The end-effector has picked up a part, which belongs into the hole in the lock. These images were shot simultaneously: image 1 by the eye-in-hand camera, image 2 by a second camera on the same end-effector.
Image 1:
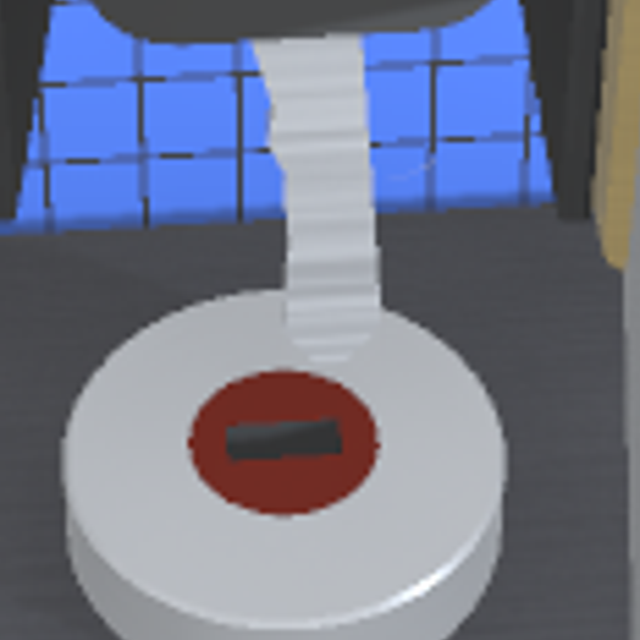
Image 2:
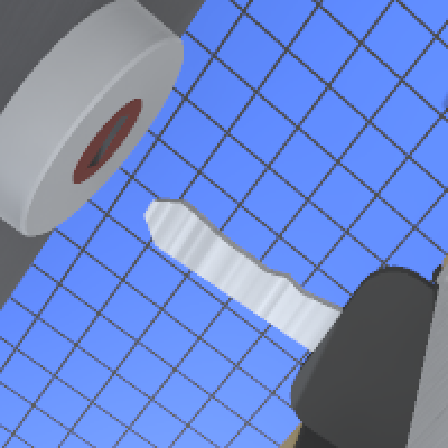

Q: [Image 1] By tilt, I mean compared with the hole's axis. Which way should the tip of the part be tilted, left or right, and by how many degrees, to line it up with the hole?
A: Left, 4 degrees
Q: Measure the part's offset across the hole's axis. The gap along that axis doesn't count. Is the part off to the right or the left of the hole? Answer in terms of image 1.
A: It's off to the right.
